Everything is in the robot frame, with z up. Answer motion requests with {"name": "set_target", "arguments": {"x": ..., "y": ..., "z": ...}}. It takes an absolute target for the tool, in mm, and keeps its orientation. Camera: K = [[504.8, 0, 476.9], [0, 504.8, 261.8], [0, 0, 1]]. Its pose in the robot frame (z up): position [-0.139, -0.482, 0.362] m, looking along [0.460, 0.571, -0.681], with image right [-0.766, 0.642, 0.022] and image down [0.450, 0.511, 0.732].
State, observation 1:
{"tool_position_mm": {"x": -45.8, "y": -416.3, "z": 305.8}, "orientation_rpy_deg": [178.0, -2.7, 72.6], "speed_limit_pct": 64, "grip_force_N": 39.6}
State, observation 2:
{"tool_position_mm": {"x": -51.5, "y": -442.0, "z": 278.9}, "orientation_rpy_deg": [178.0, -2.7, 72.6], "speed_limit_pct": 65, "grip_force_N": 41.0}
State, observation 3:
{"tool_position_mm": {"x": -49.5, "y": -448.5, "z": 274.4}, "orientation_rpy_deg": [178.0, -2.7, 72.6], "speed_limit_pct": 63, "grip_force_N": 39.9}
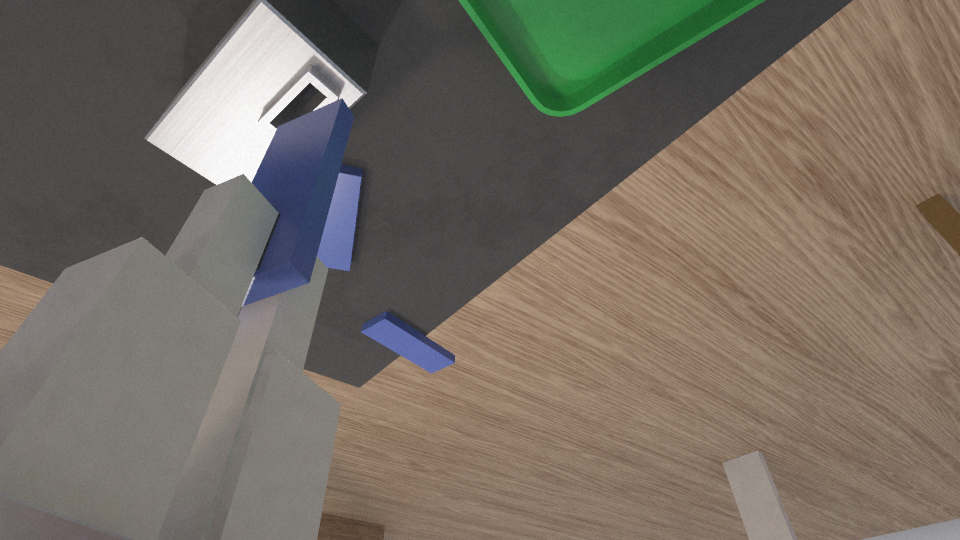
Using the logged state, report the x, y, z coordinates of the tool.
{"x": -49.5, "y": -448.5, "z": 274.4}
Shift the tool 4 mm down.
{"name": "set_target", "arguments": {"x": -49.5, "y": -448.5, "z": 270.4}}
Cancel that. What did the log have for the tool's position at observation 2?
{"x": -51.5, "y": -442.0, "z": 278.9}
